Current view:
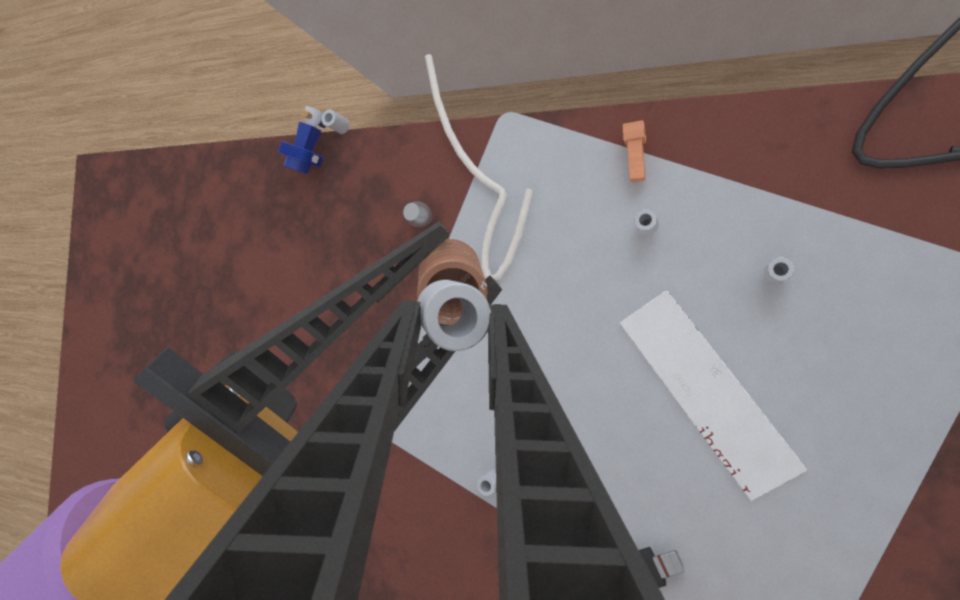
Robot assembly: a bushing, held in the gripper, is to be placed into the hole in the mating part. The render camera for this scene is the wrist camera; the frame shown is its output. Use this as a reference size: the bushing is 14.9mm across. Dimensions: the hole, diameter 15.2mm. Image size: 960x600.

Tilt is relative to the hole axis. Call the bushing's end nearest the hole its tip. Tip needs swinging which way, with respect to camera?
Toward the camera.
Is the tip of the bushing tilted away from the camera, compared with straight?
Yes
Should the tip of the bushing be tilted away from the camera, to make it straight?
No
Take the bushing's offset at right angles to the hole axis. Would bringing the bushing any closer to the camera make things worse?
Yes
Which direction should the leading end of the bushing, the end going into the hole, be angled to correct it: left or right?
right
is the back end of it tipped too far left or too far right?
right
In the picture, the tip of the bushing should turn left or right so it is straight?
right
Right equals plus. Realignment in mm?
2.3 mm
